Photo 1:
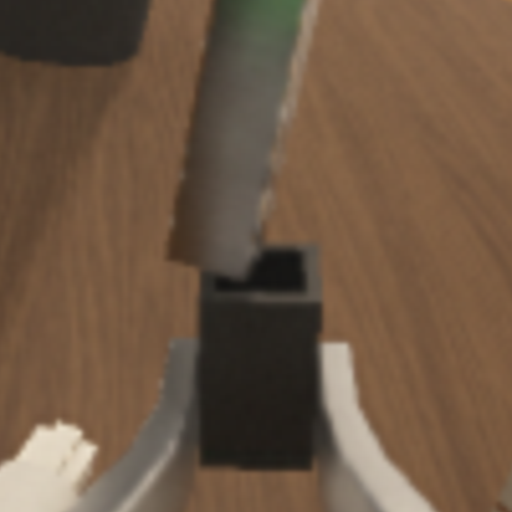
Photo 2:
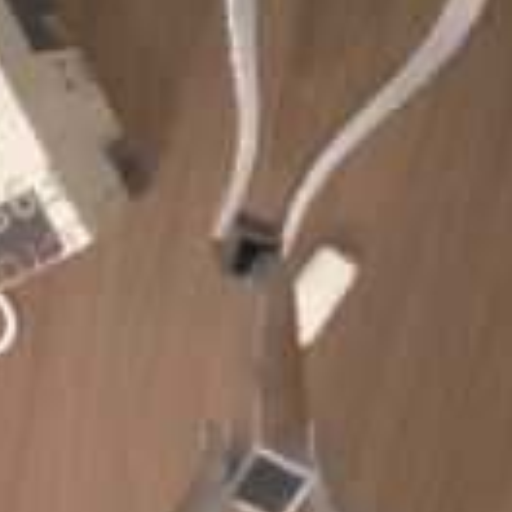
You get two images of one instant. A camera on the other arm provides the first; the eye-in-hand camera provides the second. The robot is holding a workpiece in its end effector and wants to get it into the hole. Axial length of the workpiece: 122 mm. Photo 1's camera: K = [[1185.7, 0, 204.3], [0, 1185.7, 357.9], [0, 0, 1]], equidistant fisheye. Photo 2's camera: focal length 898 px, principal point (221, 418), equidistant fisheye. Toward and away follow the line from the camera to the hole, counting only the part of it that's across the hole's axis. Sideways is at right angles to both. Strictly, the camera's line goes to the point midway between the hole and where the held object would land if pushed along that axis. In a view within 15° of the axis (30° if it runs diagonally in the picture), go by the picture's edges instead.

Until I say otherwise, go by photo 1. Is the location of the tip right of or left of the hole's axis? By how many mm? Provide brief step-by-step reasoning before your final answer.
Tip at (215, 250), hole at (261, 270)
Gap along the axis ≈ 1.1 mm
Pushed straight in, it lands at (215, 259)
Its miss has a component of 45.4 px left
Scale that way ≈ 8.63 px/mm
Offset = 45.4 / 8.63 = 5.3 mm
So: Left, 5.3 mm
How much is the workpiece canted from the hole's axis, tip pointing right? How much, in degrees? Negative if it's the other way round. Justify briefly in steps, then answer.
Tip at (215, 250)
30 mm back along its center line: (265, 7)
If it were straight, that would be at (215, 2)
The difference has a component of 49.5 px right
At about 9.52 px/mm, that's 49.5 / 9.52 = 5.2 mm
Its tail end leans asin(5.2 / 30) = 10° that way, so its tip points left
So: -10
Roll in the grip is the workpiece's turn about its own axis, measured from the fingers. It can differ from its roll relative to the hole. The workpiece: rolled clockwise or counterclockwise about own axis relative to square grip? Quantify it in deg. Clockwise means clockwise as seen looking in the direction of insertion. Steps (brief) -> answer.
Across its tip, its midline runs from (174, 239) to (257, 262)
Square in the fingers, that would run from (174, 250) to (255, 251)
So it's rolled about 30° clockwise
So: Clockwise, 30°
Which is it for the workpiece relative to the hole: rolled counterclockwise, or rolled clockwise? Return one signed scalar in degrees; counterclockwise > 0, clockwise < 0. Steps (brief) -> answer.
Across its tip, its midline runs from (174, 239) to (257, 262)
Matched to the hole, that would run from (173, 243) to (258, 258)
So it's rolled about 11° clockwise
So: -11
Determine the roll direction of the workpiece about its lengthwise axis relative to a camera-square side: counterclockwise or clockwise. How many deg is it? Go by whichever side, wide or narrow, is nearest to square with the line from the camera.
Unclear from this view: somewhere between 25° clockwise and 3° counterclockwise. A closer look or another angle would help.
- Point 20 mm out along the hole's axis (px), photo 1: (264, 108)
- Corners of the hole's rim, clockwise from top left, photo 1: (218, 247), (305, 249), (306, 294), (214, 291)
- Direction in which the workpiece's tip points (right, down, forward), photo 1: [-0.17, 0.81, 0.56]
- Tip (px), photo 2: (269, 273)
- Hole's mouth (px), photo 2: (253, 259)
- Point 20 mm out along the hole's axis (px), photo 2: (265, 282)
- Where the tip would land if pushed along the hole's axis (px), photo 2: (268, 272)
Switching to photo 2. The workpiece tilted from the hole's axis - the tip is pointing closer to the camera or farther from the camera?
Farther
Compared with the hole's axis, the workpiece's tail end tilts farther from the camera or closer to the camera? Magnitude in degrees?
Closer, 7°
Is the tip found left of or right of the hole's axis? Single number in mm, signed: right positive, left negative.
2.1
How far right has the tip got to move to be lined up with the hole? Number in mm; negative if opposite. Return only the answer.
-2.1
